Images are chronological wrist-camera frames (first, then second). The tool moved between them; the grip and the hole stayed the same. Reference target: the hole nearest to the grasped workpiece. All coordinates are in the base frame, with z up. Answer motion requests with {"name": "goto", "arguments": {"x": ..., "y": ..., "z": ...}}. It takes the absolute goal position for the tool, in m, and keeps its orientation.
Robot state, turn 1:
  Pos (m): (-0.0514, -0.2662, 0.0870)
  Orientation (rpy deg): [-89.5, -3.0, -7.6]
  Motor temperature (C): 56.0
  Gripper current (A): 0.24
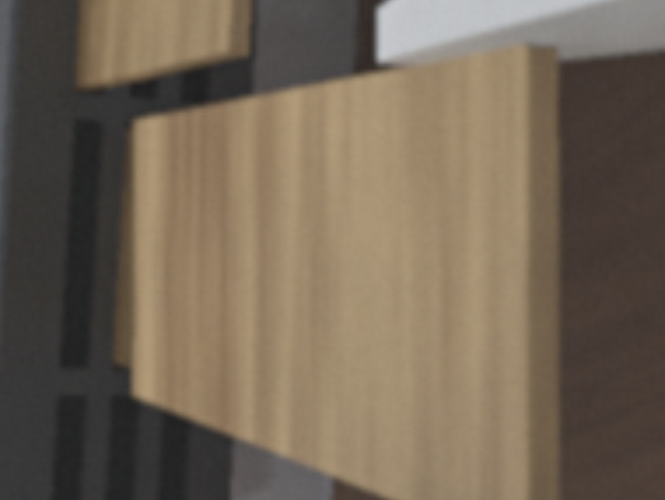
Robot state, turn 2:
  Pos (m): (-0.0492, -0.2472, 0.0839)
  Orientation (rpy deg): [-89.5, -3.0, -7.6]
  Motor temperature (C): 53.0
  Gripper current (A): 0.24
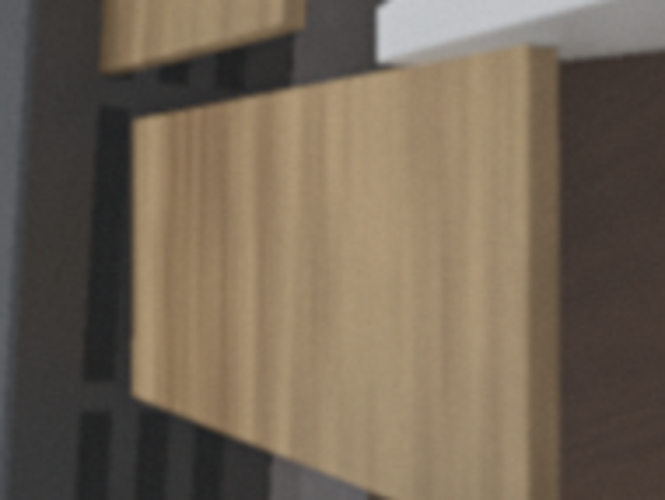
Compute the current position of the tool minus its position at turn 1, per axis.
(0.0022, 0.0190, -0.0031)
